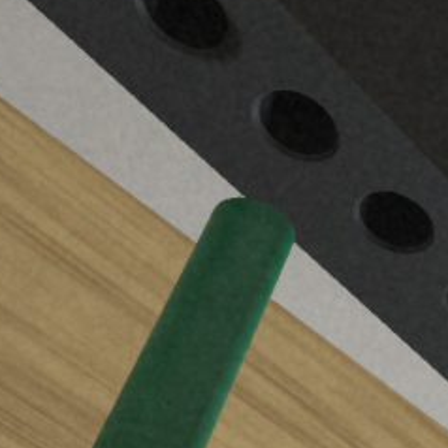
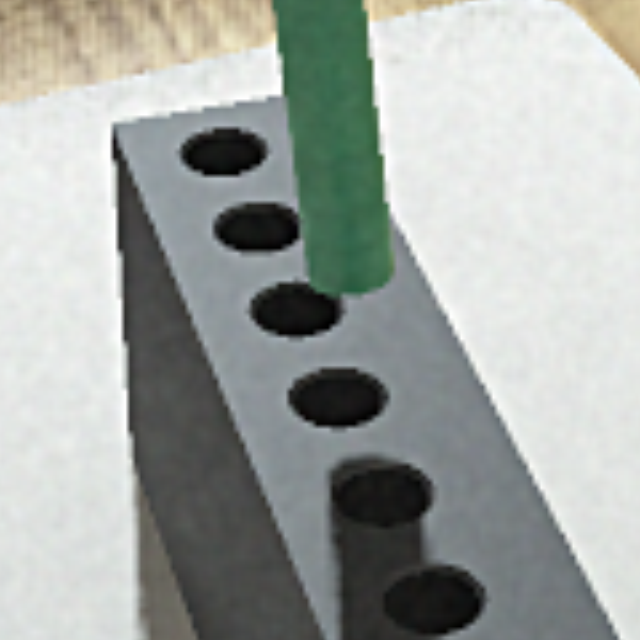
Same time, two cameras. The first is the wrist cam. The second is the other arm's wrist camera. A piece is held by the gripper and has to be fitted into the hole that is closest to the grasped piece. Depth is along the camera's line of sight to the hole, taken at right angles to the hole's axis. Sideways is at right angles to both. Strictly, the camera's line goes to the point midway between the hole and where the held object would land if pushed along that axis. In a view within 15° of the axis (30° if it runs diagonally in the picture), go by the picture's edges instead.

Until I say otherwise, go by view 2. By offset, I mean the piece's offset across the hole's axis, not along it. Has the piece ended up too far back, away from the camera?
Yes

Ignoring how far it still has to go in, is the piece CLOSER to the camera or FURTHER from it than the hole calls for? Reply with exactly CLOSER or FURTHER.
FURTHER

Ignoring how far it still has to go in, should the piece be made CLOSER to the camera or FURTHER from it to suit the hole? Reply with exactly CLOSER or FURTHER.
CLOSER

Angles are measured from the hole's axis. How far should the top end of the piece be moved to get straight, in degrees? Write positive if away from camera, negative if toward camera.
-2°

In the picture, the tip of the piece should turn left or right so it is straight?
left

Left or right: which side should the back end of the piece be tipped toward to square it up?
Right

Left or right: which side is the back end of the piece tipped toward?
Left

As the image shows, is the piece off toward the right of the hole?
Yes

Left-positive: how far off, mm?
-1.5 mm

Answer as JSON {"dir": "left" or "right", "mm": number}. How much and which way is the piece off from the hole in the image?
{"dir": "right", "mm": 1.5}
